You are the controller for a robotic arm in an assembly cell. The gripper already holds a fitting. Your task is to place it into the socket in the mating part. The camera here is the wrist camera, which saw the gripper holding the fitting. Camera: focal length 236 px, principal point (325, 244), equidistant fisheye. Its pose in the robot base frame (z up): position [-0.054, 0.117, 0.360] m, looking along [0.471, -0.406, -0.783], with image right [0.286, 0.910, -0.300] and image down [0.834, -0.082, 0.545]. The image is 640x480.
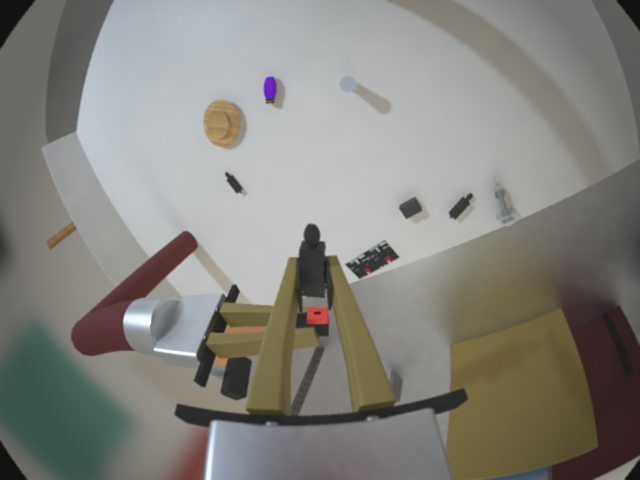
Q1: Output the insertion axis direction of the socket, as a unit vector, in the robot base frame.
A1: [0.97, -0.25, 0.00]

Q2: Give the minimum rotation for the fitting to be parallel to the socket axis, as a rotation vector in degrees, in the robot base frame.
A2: [0, 1, 2]

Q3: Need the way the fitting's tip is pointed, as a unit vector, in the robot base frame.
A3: [0.96, -0.29, 0.03]

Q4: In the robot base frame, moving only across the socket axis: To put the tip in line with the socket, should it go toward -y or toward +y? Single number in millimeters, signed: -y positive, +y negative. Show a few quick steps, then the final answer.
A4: Move to the right ≈ 0.5 mm, along [0.23, 0.88, -0.41]
Move away from the viewer ≈ 6.7 mm, along [-0.10, -0.40, -0.91]
y: 0.5 × 0.88 + 6.7 × -0.4 = -2.2 mm
Answer: 2.2

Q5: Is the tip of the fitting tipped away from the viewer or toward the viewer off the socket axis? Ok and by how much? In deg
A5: 0 degrees

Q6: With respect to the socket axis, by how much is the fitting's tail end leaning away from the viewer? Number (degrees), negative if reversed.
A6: 0

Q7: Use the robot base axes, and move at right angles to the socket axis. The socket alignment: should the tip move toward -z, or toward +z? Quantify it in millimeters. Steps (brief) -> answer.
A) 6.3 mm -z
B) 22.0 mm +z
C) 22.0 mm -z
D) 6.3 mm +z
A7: Move to the right ≈ 0.5 mm, along [0.23, 0.88, -0.41]
Move away from the viewer ≈ 6.7 mm, along [-0.10, -0.40, -0.91]
z: 0.5 × -0.41 + 6.7 × -0.91 = -6.3 mm
Answer: A

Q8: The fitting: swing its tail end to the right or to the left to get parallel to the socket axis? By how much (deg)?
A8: 3 degrees left

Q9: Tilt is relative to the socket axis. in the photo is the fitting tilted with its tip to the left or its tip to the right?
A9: left

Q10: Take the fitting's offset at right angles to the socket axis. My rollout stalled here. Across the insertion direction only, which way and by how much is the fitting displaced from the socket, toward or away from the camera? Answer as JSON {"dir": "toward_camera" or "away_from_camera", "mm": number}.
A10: {"dir": "toward_camera", "mm": 6.7}

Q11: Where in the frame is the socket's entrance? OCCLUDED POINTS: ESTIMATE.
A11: (317, 313)

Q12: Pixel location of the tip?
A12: (314, 296)

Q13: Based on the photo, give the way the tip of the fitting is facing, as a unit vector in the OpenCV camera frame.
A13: [0.00, 0.84, 0.55]

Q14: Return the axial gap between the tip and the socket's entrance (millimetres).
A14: 25.3

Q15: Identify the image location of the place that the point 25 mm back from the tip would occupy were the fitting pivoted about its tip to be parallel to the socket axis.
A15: (311, 268)

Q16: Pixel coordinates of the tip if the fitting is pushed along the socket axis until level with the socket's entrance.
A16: (317, 319)

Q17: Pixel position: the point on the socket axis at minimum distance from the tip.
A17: (314, 289)
